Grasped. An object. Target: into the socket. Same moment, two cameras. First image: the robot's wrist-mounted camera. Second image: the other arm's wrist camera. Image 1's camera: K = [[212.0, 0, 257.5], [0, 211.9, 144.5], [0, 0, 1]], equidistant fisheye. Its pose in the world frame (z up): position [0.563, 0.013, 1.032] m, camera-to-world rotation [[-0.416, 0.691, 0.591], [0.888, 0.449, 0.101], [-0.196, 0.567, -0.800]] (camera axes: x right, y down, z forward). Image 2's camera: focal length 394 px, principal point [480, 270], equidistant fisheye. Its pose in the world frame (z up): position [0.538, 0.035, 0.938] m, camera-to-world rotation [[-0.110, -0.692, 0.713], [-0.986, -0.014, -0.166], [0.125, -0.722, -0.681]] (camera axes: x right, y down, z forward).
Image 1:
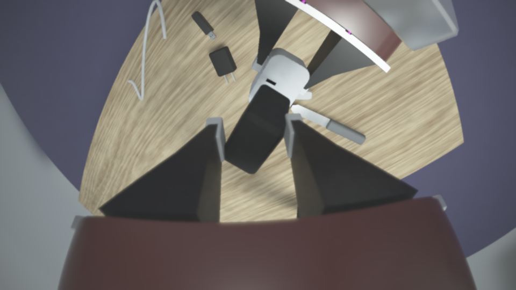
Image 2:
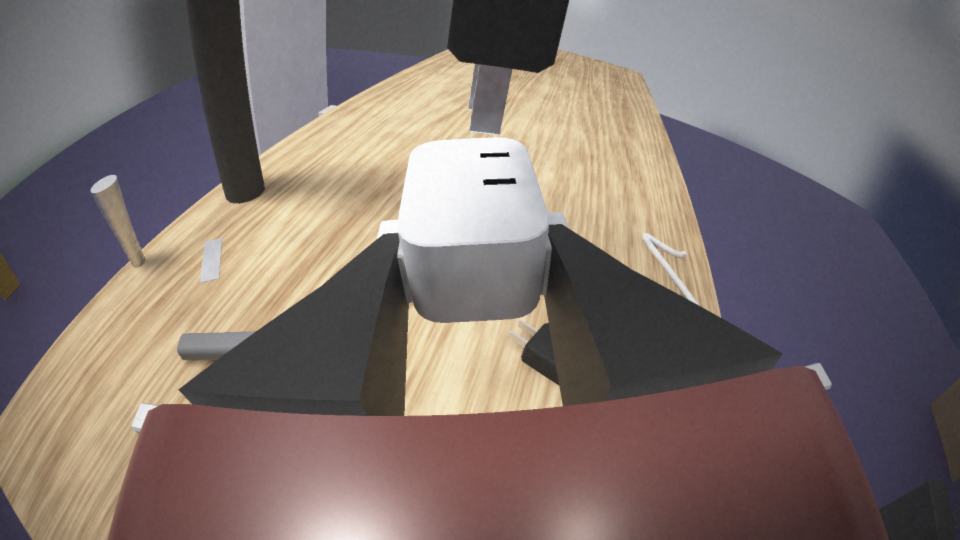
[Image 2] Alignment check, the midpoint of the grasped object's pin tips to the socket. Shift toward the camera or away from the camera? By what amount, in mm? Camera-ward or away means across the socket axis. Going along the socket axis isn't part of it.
toward, 0.6 mm
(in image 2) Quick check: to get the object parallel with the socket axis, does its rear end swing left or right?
left
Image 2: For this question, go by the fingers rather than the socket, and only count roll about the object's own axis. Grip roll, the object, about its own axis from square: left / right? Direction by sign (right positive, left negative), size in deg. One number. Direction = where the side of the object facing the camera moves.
-31
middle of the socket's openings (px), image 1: [266, 89]
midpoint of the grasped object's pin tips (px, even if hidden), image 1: [269, 99]
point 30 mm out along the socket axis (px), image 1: [265, 110]
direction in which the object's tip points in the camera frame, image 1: [0.21, -0.55, 0.81]
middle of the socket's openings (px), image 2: [497, 167]
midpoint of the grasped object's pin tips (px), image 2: [482, 121]
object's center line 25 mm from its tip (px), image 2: [501, 10]
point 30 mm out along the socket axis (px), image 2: [496, 41]
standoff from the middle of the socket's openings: 11.8 mm
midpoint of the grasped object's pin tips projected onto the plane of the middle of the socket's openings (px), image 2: [483, 166]
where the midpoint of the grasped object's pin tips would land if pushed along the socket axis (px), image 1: [269, 92]
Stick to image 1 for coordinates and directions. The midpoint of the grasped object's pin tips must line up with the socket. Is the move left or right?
left
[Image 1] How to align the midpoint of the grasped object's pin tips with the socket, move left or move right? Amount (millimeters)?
left, 2.4 mm
